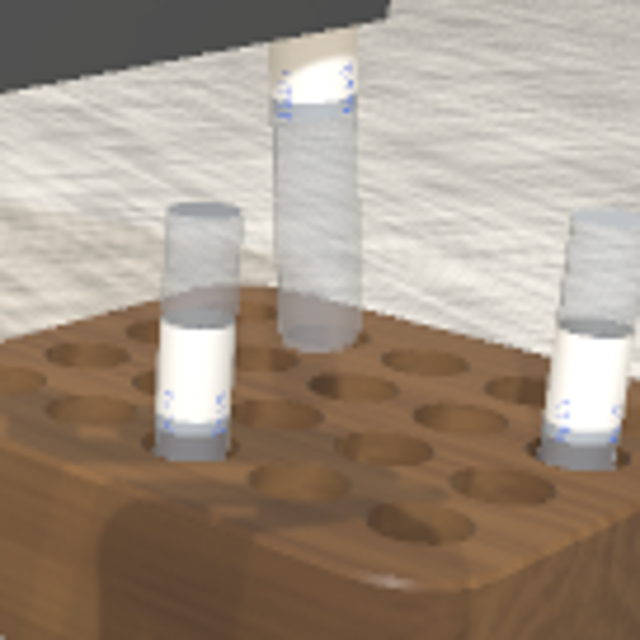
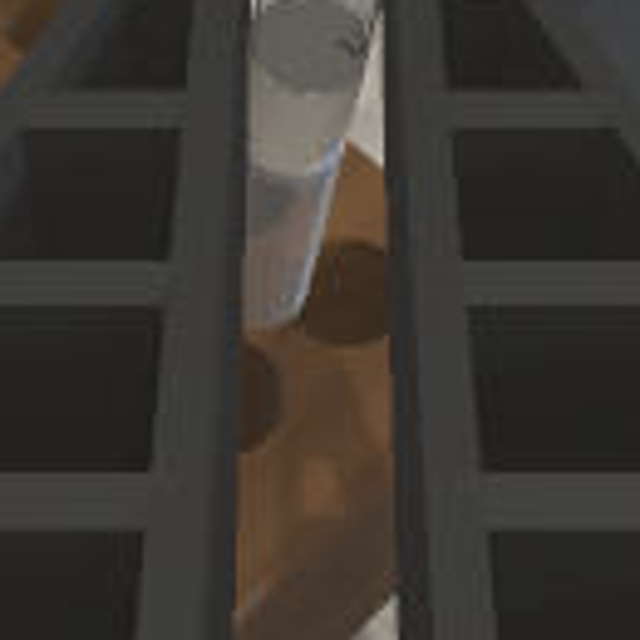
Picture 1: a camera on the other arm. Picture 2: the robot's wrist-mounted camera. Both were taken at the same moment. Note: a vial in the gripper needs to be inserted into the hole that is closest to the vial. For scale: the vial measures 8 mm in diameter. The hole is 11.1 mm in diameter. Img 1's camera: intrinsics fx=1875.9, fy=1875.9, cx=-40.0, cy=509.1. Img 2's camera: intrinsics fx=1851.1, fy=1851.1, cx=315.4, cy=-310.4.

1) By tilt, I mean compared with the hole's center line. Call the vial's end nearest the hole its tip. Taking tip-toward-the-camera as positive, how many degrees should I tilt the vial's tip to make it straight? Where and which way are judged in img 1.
8 degrees

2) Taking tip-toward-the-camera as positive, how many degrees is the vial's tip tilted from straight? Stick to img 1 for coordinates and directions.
-8 degrees

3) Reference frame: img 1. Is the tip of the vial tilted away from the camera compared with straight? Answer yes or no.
yes

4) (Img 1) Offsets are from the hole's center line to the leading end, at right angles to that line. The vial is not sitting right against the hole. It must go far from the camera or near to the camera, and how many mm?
Far from the camera, by 3.3 mm.

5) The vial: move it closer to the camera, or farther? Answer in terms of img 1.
Farther

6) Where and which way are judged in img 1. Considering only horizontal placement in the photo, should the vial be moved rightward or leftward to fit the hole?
It should be moved leftward.

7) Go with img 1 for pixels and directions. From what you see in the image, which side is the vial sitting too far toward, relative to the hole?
The right

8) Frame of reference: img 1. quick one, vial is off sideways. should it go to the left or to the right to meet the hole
to the left

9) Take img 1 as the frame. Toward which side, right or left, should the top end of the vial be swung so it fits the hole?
right

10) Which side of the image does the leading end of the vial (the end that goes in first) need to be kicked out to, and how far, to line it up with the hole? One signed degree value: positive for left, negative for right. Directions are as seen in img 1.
6°
